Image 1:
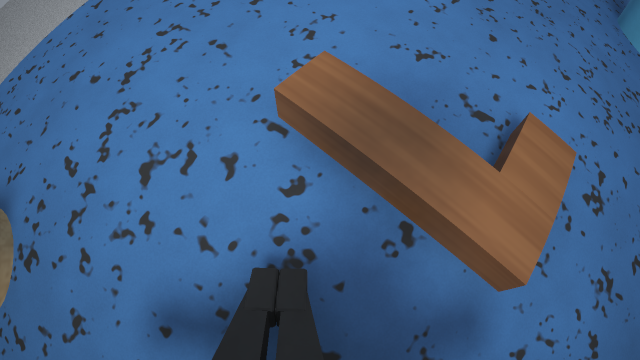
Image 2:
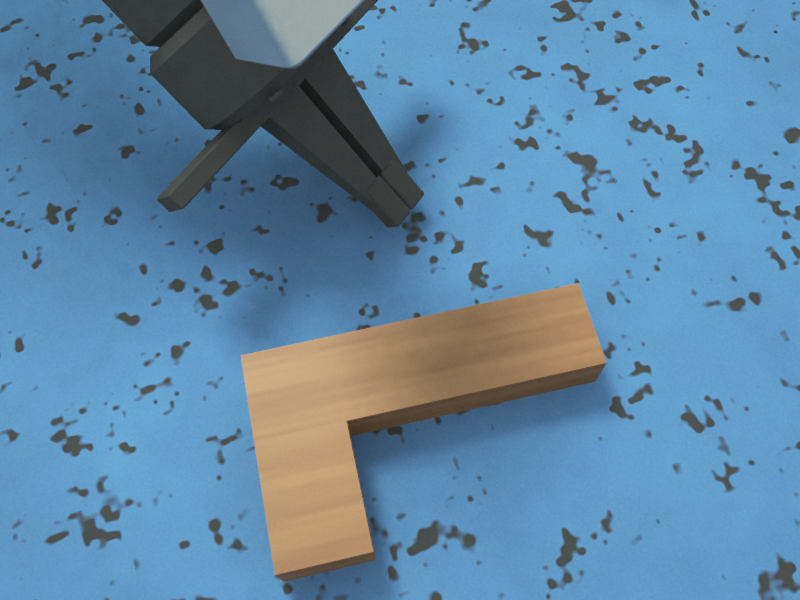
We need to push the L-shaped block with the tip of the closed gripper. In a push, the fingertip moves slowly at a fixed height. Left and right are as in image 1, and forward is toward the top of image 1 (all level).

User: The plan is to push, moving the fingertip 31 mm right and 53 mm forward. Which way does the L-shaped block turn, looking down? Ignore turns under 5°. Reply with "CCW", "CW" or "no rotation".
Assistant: CW

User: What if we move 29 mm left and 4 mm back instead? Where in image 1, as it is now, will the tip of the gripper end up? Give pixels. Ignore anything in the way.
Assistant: [188, 284]

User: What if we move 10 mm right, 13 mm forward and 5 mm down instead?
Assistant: [314, 238]
